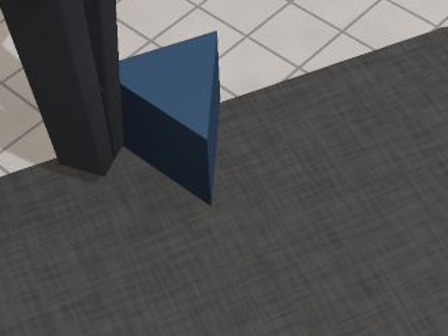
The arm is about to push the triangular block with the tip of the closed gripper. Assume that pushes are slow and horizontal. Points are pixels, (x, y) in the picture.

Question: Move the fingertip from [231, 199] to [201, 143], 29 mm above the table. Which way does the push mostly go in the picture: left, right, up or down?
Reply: up

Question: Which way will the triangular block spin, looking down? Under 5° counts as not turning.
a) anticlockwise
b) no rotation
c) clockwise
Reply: b
